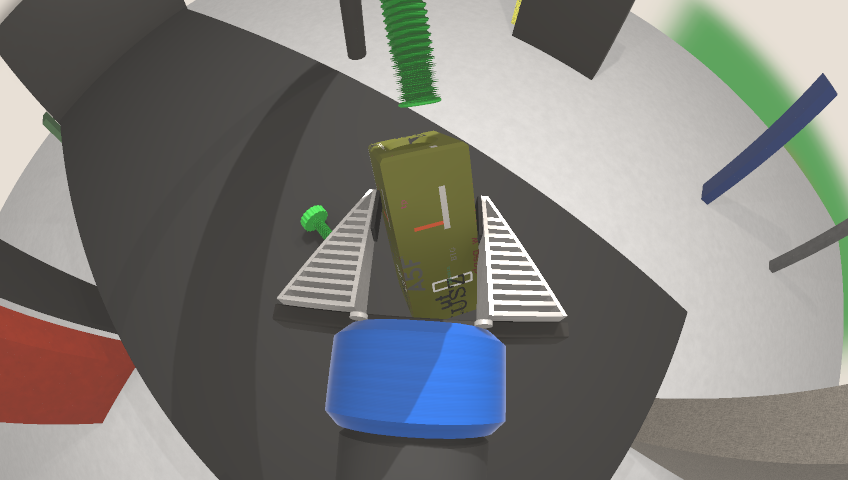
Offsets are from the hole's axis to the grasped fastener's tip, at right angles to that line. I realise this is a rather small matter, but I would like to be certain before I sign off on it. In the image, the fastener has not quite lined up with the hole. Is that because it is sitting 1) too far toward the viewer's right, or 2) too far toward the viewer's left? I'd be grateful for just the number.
1
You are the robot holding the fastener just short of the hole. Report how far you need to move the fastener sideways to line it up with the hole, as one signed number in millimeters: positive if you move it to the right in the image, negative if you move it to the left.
-6 mm
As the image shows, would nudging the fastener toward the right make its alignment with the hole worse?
Yes
